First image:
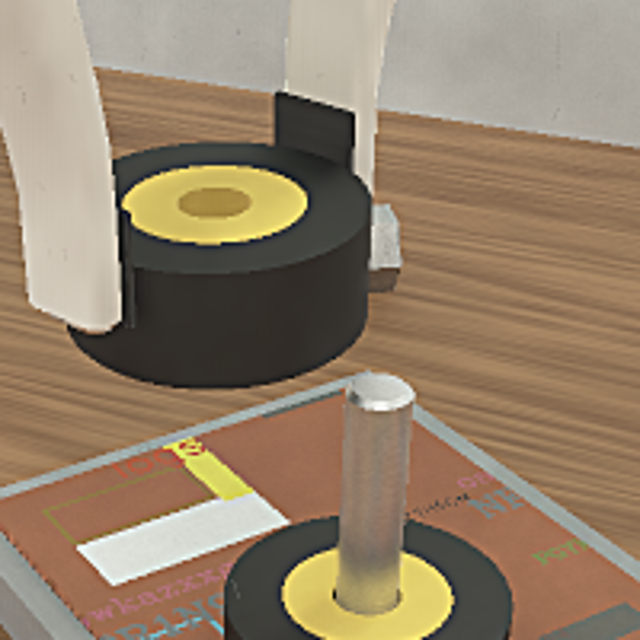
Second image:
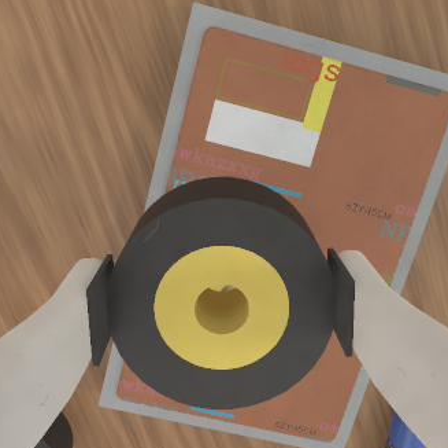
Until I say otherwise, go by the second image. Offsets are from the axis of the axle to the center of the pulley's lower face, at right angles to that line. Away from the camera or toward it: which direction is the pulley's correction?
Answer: Away from the camera.
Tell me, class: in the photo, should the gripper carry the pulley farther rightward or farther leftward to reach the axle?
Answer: It should carry it farther rightward.
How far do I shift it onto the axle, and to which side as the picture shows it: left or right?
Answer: 3 mm to the right
